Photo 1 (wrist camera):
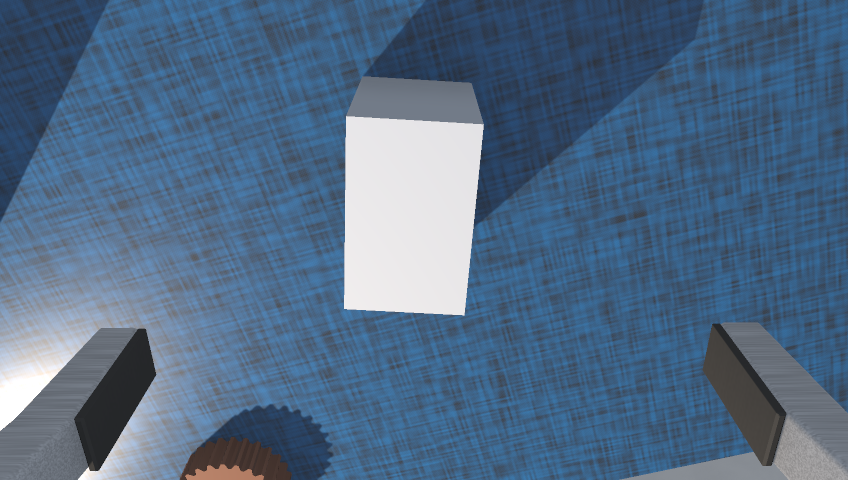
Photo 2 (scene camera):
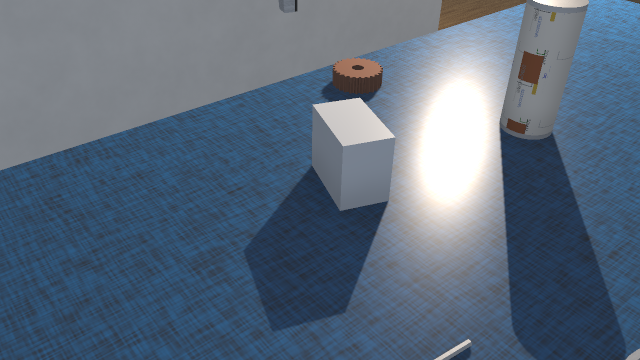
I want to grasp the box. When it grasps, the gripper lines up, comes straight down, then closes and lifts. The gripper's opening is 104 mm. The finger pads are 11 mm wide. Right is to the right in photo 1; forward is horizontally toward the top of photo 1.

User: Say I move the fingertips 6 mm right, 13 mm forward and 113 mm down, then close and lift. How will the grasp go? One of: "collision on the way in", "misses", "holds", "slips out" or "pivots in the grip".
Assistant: holds
